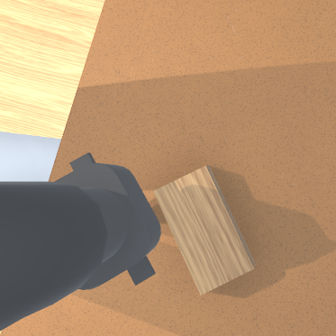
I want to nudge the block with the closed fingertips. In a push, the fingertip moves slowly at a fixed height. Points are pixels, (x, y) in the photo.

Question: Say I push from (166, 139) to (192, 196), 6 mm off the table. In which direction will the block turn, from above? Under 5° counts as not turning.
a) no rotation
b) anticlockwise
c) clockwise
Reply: a
